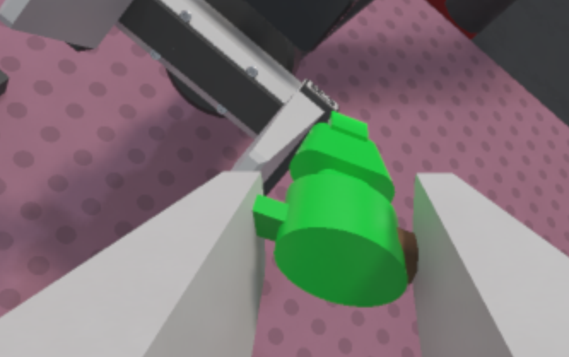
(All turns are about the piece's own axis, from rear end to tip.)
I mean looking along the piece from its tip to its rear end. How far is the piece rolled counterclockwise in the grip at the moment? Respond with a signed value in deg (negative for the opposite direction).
21
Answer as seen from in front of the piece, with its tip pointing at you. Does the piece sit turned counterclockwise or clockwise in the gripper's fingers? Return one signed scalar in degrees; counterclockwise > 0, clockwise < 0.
21
